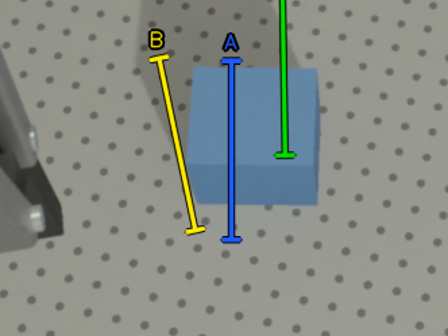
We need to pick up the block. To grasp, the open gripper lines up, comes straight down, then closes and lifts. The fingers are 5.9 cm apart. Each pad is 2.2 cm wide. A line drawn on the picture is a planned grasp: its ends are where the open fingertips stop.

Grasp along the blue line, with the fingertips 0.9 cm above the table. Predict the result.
It's held firmly, and lifts cleanly.
